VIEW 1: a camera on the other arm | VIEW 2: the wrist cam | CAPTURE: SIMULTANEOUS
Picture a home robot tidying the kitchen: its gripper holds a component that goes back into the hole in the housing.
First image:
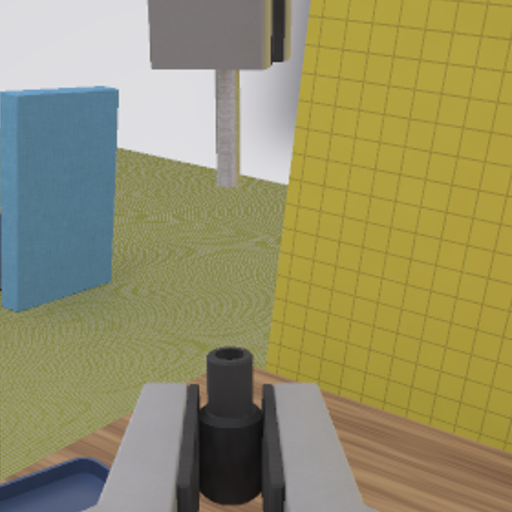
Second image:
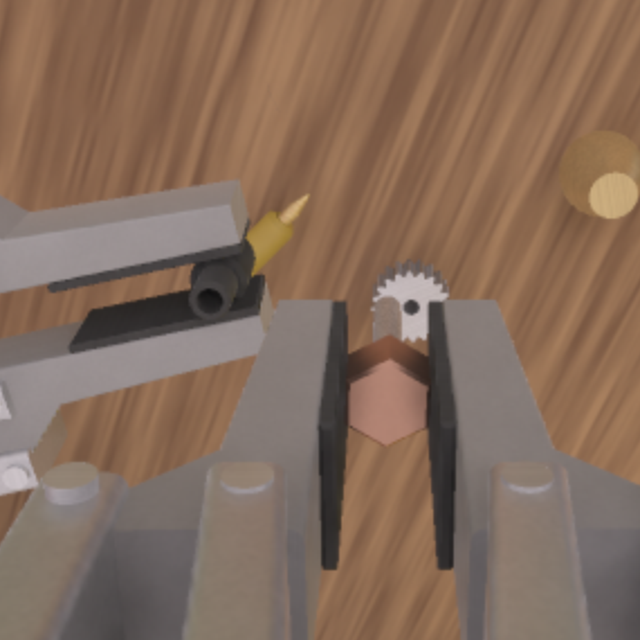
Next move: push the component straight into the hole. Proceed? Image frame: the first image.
Not yet. Shift the component 31 mm nearer to the camera. Then push it straight in.
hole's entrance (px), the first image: (229, 354)
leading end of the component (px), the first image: (228, 184)
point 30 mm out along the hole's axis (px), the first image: (227, 150)
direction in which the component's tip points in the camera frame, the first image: [0.01, 0.92, 0.39]
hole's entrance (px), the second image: (209, 301)
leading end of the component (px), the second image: (387, 308)
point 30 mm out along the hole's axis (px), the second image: (177, 376)
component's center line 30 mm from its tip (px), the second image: (387, 396)
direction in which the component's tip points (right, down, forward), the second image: [-0.02, -0.35, 0.94]
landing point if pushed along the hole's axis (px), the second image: (387, 266)
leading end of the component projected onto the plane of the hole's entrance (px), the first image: (229, 292)
